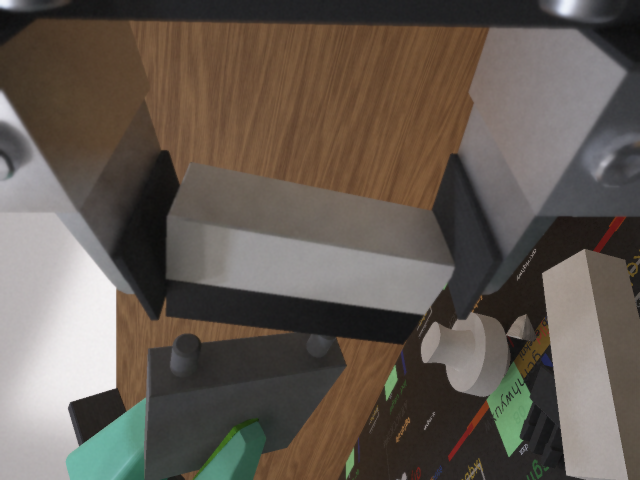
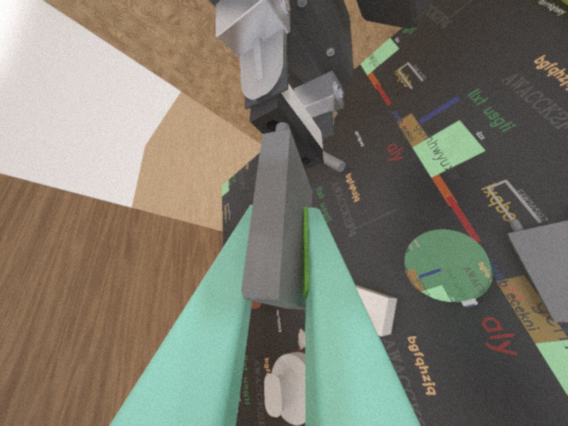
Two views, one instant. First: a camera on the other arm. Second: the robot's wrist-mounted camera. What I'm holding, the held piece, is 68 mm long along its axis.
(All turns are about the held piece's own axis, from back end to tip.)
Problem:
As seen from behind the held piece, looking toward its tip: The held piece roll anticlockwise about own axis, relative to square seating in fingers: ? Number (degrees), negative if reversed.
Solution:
18

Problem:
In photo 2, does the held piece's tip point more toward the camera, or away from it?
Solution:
Away

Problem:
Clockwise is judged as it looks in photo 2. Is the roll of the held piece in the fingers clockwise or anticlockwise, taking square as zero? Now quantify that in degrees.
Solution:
18° anticlockwise

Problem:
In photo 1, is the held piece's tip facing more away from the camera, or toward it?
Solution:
Toward
